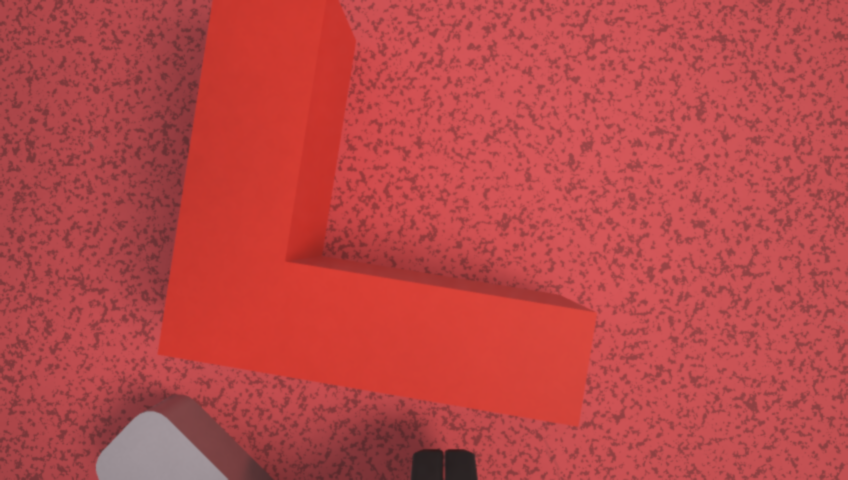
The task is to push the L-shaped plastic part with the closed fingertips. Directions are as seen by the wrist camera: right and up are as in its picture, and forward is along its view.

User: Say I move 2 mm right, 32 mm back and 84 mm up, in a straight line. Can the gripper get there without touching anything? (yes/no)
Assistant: no
